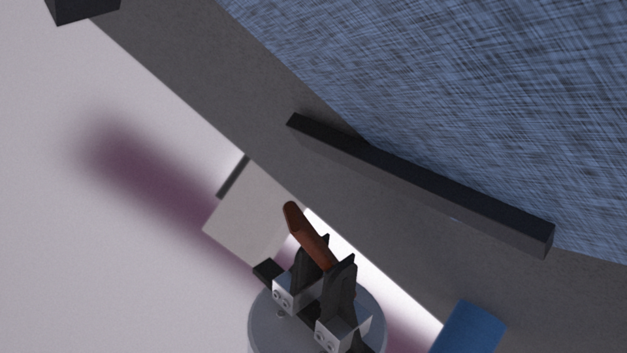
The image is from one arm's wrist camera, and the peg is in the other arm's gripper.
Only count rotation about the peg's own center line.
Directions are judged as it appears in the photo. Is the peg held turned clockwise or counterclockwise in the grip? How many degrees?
28° clockwise

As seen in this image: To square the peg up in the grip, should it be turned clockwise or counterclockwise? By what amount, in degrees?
28° counterclockwise

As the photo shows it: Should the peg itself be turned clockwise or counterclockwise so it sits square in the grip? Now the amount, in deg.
28° counterclockwise
